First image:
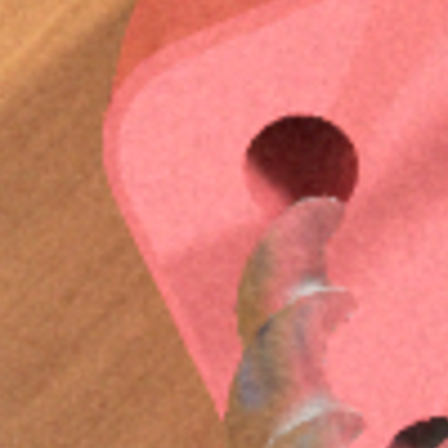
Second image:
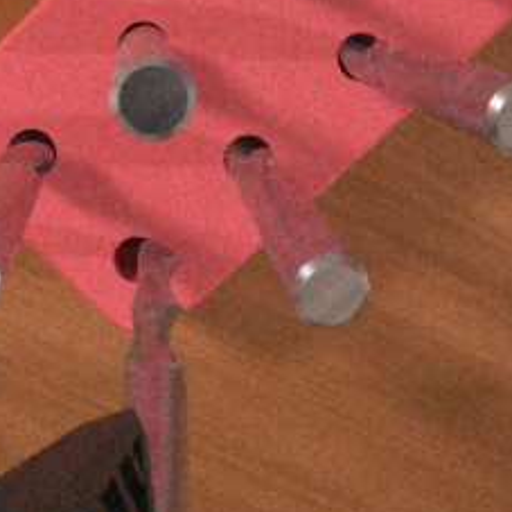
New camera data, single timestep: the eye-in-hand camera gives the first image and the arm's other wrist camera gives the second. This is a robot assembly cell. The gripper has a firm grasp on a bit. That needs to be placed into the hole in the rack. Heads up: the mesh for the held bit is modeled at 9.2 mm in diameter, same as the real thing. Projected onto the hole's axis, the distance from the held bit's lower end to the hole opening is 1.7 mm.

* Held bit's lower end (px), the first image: x=298, y=232
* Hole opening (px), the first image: x=300, y=169
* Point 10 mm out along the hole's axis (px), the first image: x=302, y=210
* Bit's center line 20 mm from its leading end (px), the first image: x=297, y=312
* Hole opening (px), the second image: x=137, y=259
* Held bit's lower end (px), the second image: x=161, y=255
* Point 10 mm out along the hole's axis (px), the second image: x=137, y=276
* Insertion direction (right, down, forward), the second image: [0.00, -0.30, 0.95]
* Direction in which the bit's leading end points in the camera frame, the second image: [0.04, -0.33, 0.94]
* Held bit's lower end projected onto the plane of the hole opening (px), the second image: x=160, y=252
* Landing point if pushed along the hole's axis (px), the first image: x=298, y=225
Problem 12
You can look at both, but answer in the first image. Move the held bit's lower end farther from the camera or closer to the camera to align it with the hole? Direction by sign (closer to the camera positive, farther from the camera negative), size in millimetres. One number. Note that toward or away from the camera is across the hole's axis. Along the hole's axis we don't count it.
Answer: 5
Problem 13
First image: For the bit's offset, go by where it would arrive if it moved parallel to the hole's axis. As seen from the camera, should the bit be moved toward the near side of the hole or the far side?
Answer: near
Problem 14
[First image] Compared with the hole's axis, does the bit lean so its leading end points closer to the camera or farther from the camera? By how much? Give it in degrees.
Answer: 3° farther
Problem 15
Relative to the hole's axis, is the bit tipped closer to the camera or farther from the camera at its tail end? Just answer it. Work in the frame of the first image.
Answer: Closer
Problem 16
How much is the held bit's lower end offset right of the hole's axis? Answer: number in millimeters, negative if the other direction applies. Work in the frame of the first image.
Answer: 0
